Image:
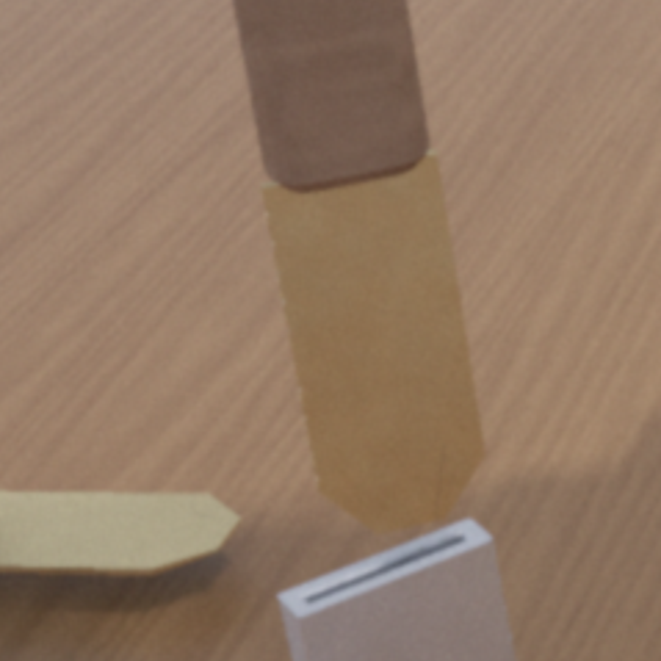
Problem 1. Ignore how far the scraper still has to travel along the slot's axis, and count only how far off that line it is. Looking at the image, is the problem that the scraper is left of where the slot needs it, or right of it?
It's right of it.

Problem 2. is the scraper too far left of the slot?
no

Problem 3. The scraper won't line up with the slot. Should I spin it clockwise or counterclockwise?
Spin it 14.8° counterclockwise.

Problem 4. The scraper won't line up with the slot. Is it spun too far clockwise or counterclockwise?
It's spun 14.8° too far clockwise.
